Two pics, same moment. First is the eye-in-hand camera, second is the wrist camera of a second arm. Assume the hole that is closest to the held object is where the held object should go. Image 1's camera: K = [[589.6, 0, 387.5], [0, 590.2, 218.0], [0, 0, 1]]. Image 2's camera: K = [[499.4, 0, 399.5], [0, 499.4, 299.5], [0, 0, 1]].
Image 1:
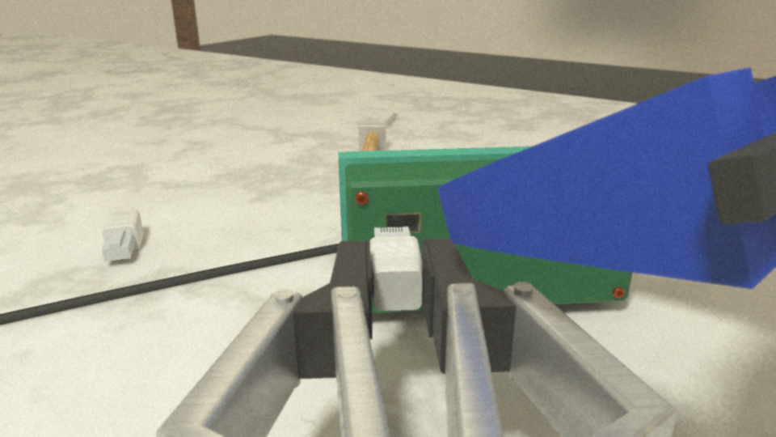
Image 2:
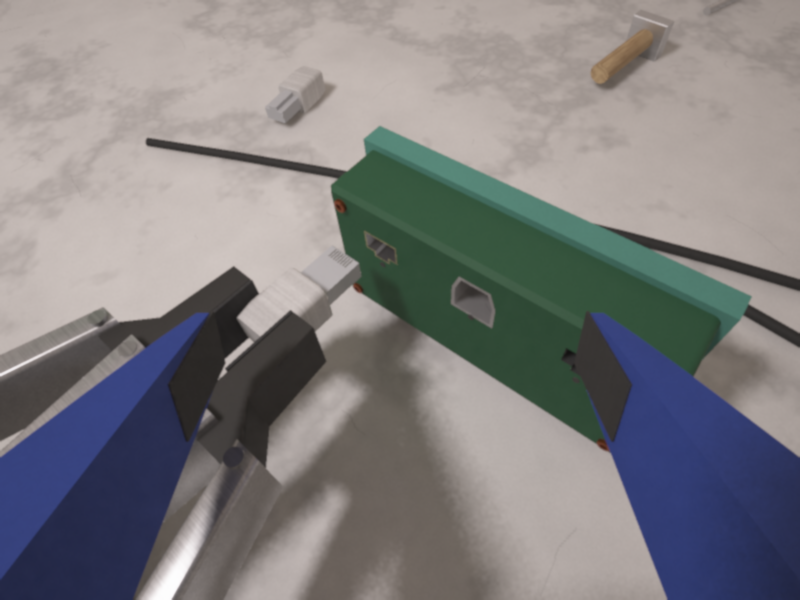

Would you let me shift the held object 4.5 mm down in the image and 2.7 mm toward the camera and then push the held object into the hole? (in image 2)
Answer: Yes. It's already straight, so go ahead.

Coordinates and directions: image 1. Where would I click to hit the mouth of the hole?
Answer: [403, 223]

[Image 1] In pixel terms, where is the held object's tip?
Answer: [391, 235]

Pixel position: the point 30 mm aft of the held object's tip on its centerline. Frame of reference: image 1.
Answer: [396, 279]

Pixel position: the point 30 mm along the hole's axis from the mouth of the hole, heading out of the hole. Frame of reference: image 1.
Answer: [413, 262]

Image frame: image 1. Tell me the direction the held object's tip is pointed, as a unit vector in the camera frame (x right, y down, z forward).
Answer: [-0.05, -0.41, 0.91]

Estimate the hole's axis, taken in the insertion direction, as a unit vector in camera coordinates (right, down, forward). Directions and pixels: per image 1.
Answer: [-0.08, -0.41, 0.91]

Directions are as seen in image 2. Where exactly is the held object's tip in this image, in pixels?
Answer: [347, 260]

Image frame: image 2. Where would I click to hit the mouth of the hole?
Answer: [380, 247]

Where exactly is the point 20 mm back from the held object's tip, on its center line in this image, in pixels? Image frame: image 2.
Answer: [300, 301]

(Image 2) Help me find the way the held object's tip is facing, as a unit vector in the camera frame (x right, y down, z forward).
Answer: [0.65, -0.65, 0.40]

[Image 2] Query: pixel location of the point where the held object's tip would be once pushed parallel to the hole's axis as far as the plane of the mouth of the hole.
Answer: [368, 240]

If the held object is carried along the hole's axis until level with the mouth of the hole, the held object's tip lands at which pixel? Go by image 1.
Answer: [388, 223]
